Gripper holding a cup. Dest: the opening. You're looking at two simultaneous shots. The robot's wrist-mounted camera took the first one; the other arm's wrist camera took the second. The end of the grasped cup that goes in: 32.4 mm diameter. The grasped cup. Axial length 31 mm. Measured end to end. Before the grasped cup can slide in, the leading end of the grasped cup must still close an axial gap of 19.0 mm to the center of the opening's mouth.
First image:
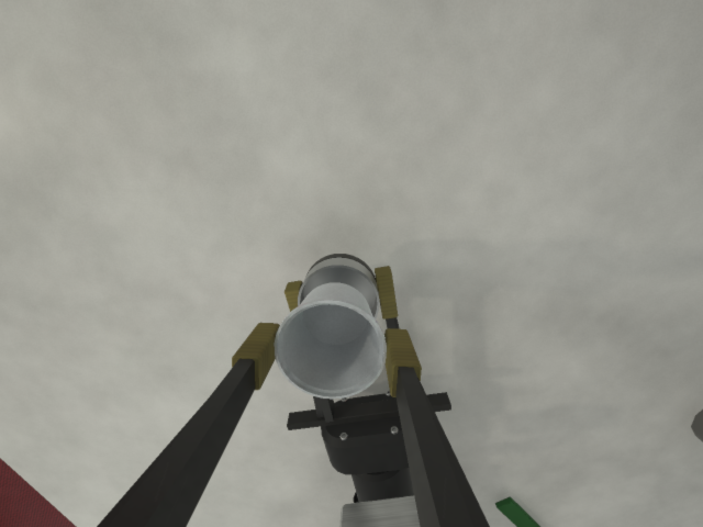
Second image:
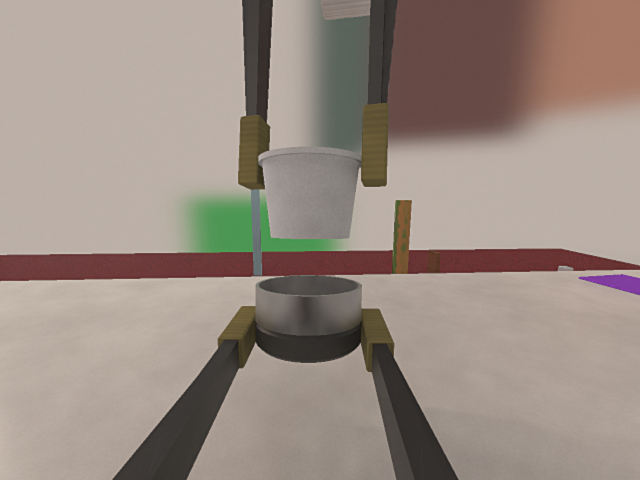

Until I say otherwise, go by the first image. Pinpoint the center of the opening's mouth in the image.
x=338, y=304

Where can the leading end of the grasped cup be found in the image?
x=335, y=315

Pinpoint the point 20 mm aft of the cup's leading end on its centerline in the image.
x=332, y=336

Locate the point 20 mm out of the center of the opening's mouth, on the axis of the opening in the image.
x=336, y=321

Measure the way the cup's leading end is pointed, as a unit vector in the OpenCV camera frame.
[0.03, -0.31, 0.95]

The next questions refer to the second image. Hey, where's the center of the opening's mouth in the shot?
x=308, y=283

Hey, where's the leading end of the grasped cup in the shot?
x=310, y=237

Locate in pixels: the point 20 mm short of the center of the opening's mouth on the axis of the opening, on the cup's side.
x=309, y=235

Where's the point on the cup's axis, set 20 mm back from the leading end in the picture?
x=310, y=188

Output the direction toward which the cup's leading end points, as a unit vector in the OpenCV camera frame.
[-0.01, 1.00, 0.07]

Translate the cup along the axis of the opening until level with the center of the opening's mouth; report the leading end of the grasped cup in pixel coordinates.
x=310, y=282

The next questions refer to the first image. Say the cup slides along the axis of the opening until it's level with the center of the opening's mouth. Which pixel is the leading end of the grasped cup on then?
x=337, y=298

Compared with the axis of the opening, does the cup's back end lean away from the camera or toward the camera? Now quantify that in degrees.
0.0 degrees

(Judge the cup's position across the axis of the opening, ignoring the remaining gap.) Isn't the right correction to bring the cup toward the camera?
No

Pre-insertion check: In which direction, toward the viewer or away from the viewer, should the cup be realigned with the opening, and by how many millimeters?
Away from the viewer, 2.8 mm

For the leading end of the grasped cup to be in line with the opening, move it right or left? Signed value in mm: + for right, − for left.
0.7
